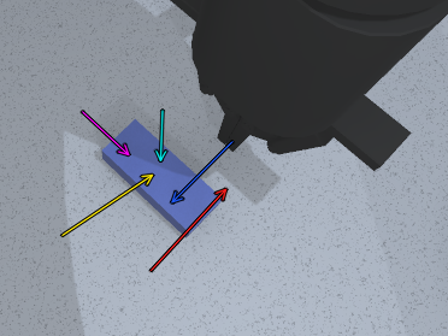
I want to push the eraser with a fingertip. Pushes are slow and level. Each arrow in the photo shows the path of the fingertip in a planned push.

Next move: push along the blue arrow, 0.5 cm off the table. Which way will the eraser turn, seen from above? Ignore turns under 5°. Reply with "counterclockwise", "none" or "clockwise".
clockwise
